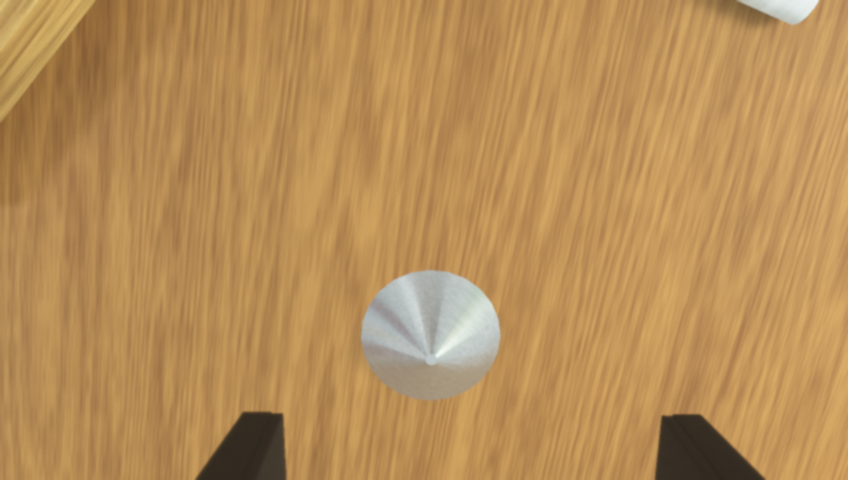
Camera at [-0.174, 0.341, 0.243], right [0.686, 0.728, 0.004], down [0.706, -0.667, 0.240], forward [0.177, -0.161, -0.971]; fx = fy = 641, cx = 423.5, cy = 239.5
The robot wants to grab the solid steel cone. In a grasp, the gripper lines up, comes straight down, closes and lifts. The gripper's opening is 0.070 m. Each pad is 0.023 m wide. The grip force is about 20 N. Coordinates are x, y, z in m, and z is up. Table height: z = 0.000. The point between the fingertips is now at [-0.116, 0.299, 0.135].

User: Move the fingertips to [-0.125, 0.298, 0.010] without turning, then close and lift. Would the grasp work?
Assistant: No
